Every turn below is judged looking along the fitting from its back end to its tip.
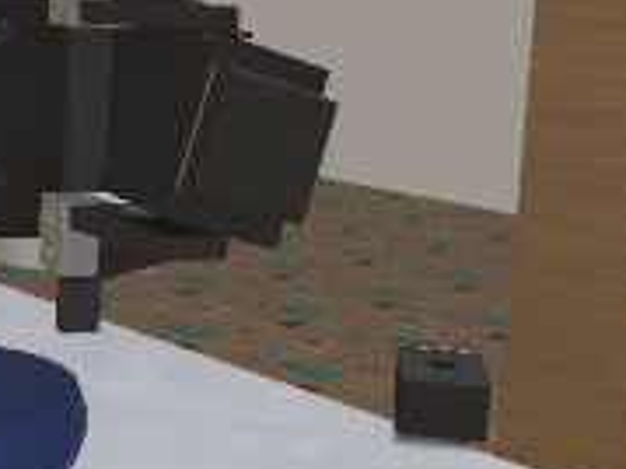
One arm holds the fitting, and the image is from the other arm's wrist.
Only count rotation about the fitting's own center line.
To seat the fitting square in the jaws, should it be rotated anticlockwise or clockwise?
Clockwise

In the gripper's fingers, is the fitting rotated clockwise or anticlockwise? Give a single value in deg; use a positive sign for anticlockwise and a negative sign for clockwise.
15.4

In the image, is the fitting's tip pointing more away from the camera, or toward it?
Toward
